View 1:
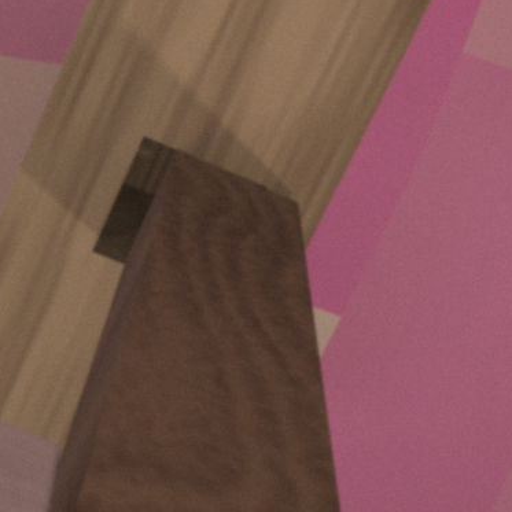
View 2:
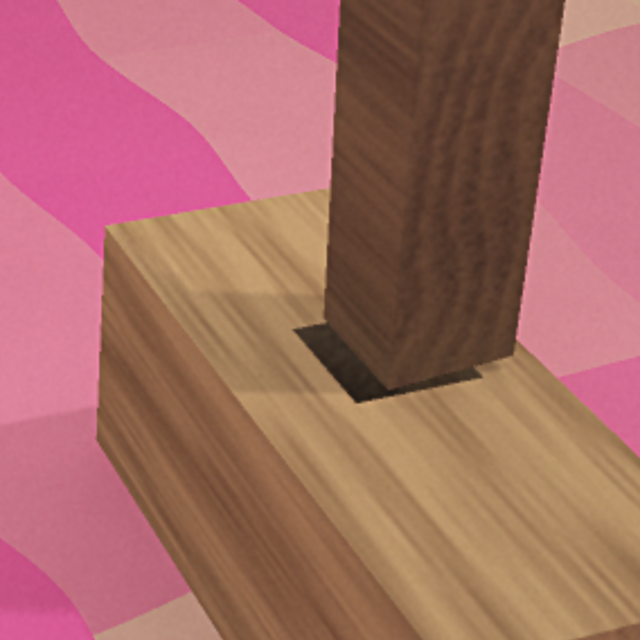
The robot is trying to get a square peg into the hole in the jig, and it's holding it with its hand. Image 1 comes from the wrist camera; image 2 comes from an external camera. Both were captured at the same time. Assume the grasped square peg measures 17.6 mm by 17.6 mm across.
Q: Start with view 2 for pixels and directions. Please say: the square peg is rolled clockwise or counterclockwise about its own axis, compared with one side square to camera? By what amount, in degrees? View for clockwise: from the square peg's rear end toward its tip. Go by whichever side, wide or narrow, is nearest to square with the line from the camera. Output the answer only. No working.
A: 32° counterclockwise

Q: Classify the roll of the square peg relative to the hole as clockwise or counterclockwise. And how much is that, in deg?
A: 0°

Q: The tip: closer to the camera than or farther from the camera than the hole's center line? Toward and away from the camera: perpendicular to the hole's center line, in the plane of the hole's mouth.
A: Farther

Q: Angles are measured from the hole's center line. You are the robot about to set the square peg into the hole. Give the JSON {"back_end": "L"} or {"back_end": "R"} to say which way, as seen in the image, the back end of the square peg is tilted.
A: {"back_end": "L"}

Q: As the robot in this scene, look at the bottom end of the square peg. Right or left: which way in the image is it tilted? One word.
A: right

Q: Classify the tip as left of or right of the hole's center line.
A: Right

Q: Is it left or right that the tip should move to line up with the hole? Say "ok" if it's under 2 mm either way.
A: Left

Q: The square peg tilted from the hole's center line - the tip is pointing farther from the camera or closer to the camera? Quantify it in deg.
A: 3° farther

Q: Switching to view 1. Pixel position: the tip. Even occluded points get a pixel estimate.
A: [210, 231]

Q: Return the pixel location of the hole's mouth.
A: [178, 219]

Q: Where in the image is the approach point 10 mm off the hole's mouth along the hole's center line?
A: [179, 248]

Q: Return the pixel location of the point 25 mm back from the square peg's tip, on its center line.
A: [201, 308]

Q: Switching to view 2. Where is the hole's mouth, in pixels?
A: [386, 352]

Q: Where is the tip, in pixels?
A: [416, 339]

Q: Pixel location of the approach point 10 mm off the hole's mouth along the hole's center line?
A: [397, 285]

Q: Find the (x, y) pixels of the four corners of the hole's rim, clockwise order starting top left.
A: [292, 329], [413, 305], [483, 377], [356, 403]

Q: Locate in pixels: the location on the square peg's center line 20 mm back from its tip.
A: [429, 202]

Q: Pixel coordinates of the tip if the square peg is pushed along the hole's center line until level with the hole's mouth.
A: [415, 344]

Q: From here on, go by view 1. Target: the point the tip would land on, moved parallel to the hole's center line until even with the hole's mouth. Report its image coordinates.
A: [210, 229]

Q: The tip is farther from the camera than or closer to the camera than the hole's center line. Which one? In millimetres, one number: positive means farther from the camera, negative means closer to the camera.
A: +1.6

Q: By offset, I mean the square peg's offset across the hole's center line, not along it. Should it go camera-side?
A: Yes.
